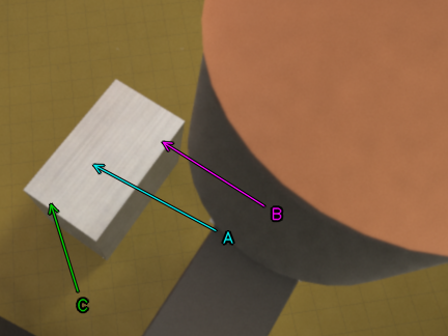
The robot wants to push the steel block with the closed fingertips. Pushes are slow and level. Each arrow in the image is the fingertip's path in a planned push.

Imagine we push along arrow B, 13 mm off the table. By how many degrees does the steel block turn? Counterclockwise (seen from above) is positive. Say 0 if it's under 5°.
21
